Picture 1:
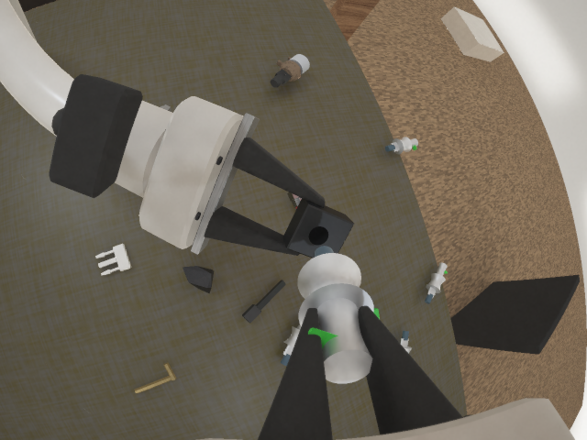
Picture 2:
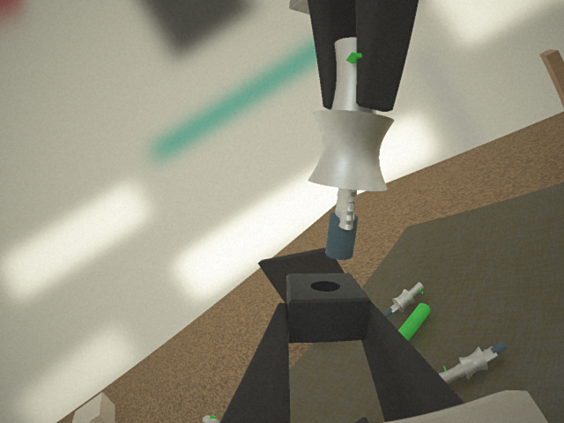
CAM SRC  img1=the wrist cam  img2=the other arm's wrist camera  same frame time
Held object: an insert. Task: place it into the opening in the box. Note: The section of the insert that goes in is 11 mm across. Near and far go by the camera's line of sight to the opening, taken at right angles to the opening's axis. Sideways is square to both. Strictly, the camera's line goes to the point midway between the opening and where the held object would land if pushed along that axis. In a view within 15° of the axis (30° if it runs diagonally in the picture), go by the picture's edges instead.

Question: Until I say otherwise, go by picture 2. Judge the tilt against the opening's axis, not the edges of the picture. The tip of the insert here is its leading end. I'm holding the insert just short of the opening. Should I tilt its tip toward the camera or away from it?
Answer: Toward the camera.
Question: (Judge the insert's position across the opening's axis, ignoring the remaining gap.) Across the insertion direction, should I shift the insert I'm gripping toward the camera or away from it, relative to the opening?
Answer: I should shift it toward the camera.
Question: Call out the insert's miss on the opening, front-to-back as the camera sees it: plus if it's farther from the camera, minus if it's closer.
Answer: +4 mm
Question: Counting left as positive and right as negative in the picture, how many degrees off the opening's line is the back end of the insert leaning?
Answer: -5°
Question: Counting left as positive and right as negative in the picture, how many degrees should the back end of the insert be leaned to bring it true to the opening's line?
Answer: 5°
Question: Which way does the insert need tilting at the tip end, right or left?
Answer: Right
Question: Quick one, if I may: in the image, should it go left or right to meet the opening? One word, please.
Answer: left
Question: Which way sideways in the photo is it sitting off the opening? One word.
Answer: right
